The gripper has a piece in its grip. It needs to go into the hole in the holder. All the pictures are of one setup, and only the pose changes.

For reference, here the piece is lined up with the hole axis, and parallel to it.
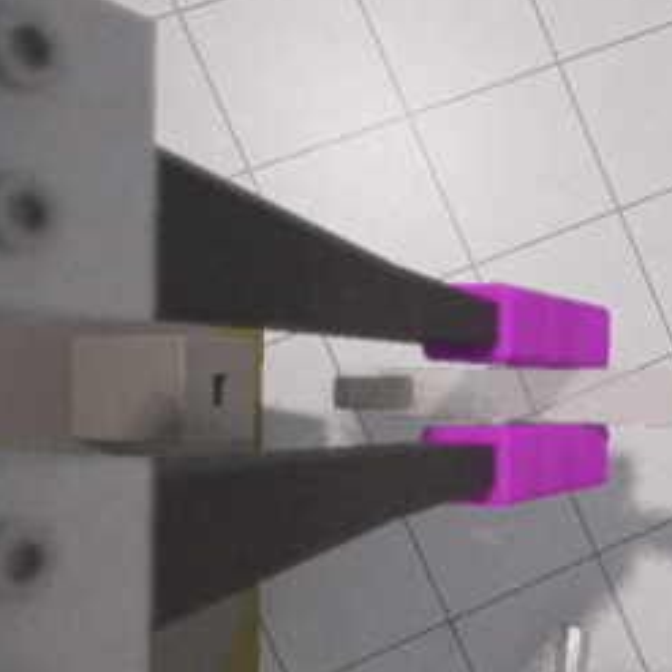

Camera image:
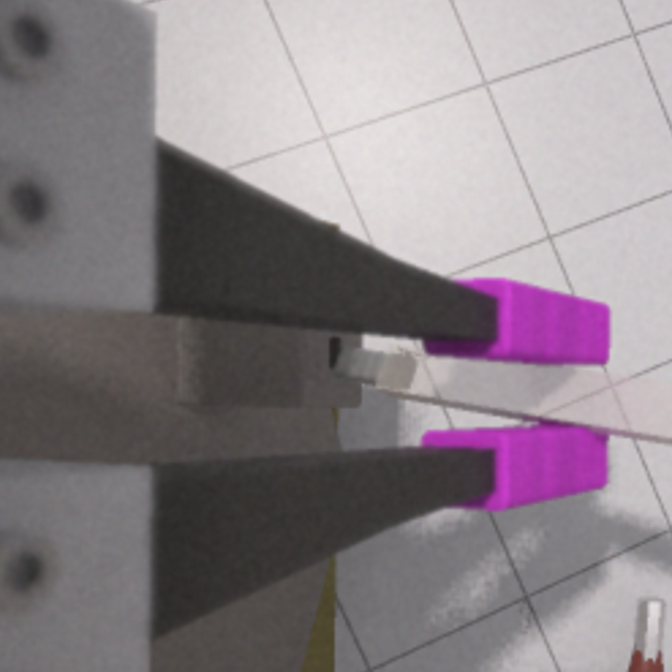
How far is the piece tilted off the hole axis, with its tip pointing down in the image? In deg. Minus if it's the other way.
-7
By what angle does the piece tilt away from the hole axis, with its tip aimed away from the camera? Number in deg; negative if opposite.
4
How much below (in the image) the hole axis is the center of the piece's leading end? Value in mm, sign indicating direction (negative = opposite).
1
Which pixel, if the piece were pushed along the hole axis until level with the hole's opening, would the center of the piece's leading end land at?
(324, 363)

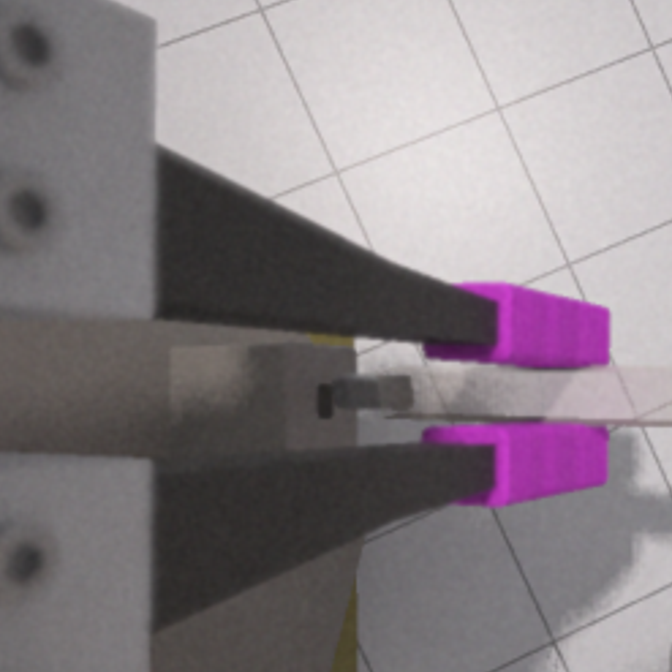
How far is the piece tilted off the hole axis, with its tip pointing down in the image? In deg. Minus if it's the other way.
-2
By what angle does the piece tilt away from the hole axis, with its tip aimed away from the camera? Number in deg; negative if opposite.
-3
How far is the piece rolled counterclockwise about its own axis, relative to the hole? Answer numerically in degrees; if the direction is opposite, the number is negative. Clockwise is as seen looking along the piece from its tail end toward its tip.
12
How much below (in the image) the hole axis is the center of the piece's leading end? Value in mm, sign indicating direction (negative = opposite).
-1
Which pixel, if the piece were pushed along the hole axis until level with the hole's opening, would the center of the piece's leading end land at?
(338, 391)

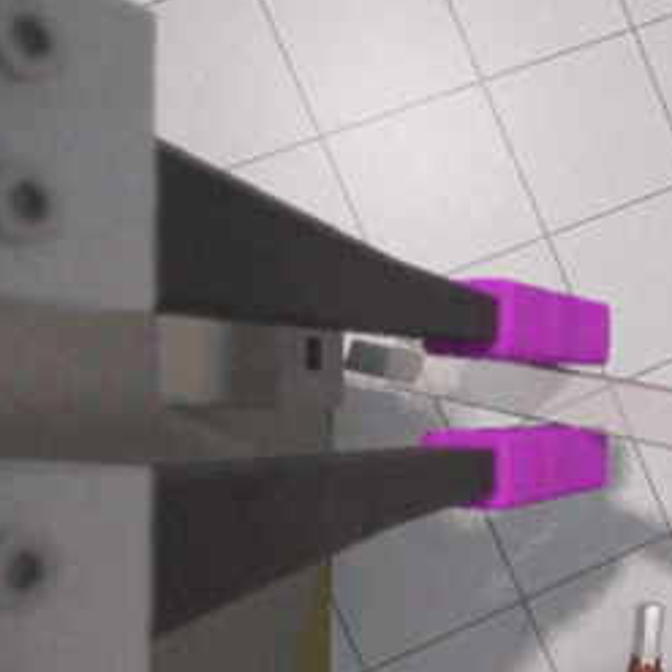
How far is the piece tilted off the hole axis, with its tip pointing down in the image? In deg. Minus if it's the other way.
-9
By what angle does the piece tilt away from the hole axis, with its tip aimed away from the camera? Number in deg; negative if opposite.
5
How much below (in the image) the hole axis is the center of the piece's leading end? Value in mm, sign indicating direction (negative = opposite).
0
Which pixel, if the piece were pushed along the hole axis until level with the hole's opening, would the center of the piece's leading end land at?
(324, 355)

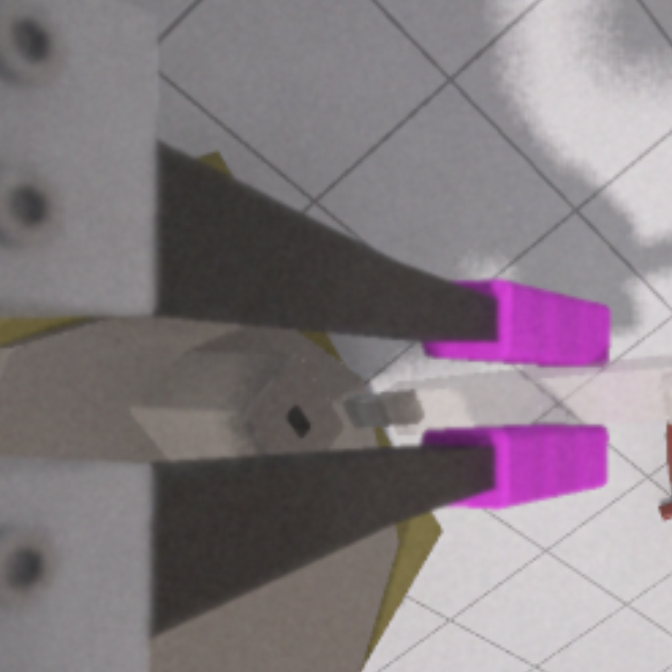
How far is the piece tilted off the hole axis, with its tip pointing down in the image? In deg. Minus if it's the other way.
5
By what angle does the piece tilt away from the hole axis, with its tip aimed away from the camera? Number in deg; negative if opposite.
5
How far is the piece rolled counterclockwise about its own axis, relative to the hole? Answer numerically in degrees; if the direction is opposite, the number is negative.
-14
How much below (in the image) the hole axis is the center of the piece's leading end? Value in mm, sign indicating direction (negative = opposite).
-2
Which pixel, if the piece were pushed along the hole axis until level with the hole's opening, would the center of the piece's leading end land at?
(309, 409)
